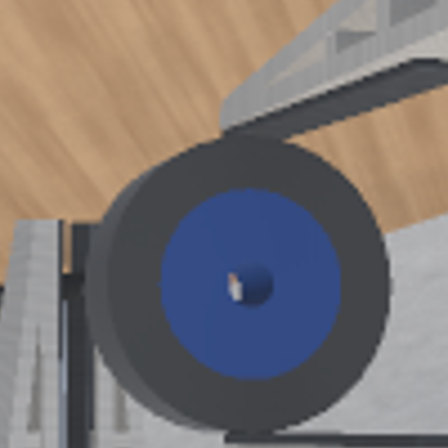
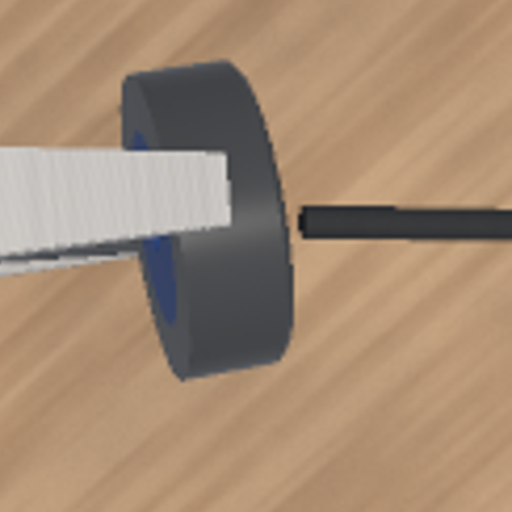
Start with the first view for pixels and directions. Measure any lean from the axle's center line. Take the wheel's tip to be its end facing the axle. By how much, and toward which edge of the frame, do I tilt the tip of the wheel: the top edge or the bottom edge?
2° toward the top edge
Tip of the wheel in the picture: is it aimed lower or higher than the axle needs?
lower
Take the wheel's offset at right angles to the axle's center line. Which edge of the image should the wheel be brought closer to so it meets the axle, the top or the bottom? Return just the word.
top
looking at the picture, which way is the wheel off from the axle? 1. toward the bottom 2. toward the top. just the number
1
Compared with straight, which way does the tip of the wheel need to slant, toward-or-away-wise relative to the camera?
Toward the camera
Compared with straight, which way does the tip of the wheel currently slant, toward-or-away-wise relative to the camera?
Away from the camera
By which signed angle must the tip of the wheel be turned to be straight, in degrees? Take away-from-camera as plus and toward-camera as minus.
-10°
